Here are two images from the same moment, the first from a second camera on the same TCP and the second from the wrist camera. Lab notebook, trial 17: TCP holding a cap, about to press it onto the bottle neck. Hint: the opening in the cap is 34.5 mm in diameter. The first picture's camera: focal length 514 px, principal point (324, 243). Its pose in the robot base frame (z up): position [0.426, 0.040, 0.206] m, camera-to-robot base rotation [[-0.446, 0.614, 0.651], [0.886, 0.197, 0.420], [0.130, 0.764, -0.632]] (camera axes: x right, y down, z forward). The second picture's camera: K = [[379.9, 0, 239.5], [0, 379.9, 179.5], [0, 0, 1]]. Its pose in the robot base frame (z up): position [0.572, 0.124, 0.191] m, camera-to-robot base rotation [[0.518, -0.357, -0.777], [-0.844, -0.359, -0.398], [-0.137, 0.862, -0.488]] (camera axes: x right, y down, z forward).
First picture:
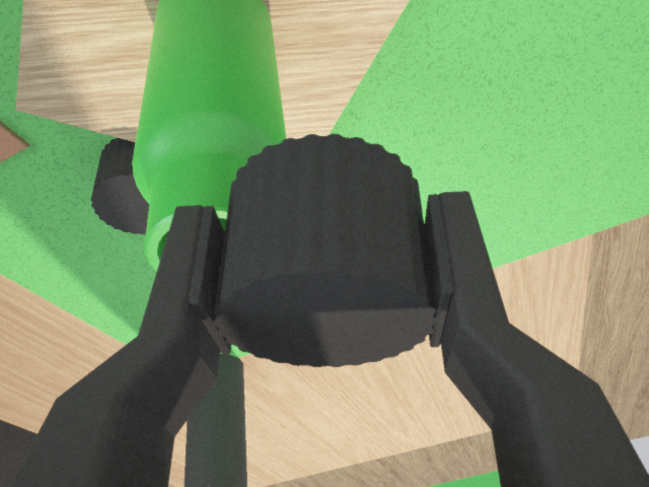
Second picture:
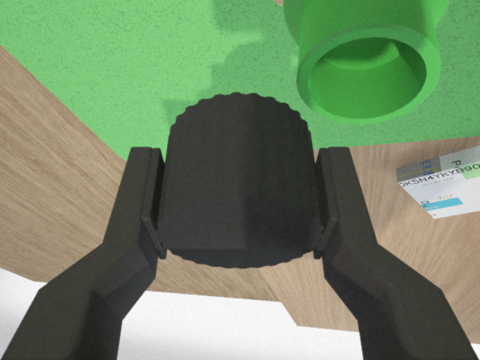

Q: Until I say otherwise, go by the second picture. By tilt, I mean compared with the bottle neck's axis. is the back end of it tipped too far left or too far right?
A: right

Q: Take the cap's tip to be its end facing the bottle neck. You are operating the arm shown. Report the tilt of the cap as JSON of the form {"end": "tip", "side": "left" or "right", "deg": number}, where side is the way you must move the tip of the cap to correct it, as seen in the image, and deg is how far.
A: {"end": "tip", "side": "right", "deg": 8}

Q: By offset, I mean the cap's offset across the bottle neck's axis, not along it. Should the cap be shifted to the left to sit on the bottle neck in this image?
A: No

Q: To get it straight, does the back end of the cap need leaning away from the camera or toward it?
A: Away from the camera

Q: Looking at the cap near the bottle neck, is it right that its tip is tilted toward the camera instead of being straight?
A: No

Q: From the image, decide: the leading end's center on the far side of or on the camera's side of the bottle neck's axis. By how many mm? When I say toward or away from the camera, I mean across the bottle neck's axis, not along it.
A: 18.2 mm to the far side
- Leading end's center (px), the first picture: (325, 202)
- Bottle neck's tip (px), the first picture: (212, 253)
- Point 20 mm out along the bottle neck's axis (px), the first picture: (212, 321)
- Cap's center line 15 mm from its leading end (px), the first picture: (325, 262)
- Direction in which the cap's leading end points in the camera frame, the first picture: [0.00, -0.83, 0.56]
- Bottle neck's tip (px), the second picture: (364, 83)
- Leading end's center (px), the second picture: (239, 145)
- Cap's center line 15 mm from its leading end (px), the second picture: (239, 189)
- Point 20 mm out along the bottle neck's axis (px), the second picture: (366, 151)
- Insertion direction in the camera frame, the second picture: [0.14, -0.86, 0.49]
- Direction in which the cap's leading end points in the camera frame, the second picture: [0.00, -0.83, 0.56]
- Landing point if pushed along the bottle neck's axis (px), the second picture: (243, 123)
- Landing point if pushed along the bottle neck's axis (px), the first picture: (320, 177)
